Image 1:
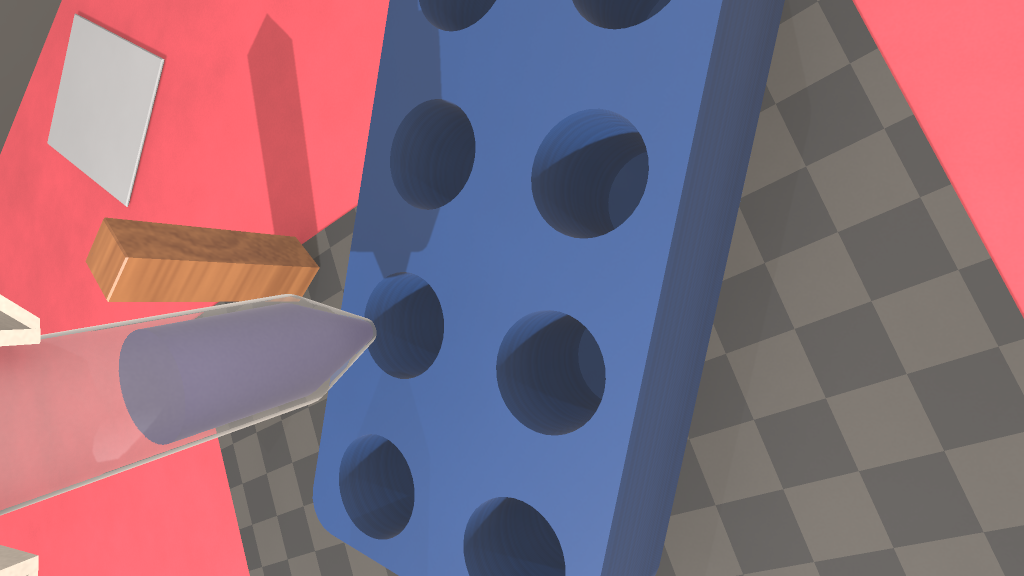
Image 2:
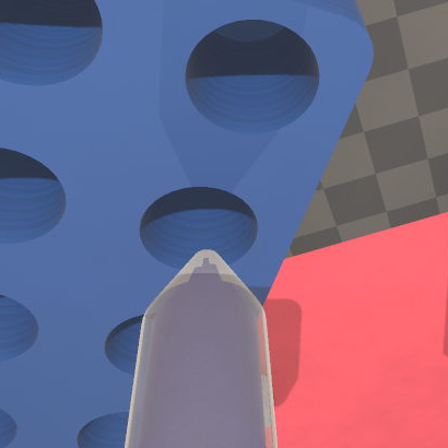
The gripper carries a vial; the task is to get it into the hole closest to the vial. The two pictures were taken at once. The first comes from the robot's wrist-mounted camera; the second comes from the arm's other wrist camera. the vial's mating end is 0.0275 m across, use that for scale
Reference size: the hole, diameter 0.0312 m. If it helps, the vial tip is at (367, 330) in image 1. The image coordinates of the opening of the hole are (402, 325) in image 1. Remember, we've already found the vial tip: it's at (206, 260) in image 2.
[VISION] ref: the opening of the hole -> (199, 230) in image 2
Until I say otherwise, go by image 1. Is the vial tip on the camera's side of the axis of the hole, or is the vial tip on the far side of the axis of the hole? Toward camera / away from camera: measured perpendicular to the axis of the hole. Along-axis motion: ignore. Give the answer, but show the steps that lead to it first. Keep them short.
Image 1: leading end at (367, 330), hole at (402, 325)
Image 2: leading end at (206, 260), hole at (199, 230)
Let g be the gap along the axis, d the offset away from image 1's camera, and s the offset downward in image 1
s ≈ 1.0 mm
In image 1 it looks 9.6 mm out along the axis: 0.67 g + 0.74 d = 9.6
In image 2 it looks 1.9 mm across the axis (right is positive): 1.0 d - 0.05 s = 1.9
Solving: g = 12.2 mm, d = 2.0 mm
=> Far side

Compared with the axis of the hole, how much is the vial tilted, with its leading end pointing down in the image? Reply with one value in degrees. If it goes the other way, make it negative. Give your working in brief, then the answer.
Leading end at (367, 330)
50 mm back along its center line: (197, 375)
If it were straight, that would be at (194, 340)
The difference has a component of 34.7 px down in the image
At about 4.77 px/mm, that's 34.7 / 4.77 = 7.3 mm
Its back end leans asin(7.3 / 50) = 8° that way, so its leading end points up in the image
=> -8

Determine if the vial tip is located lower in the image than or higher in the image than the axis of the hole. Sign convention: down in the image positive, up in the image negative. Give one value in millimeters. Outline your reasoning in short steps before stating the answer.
Leading end at (367, 330), hole at (402, 325)
Gap along the axis ≈ 12.0 mm
Pushed straight in, it lands at (397, 329)
Its miss has a component of 3.3 px down in the image
Scale that way ≈ 3.43 px/mm
Offset = 3.3 / 3.43 = 1.0 mm
=> 1.0
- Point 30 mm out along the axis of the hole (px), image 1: (320, 329)
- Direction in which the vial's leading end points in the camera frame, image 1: [0.53, -0.14, 0.84]
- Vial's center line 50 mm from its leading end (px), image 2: (202, 418)
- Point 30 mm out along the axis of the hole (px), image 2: (197, 318)
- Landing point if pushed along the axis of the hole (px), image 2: (207, 228)
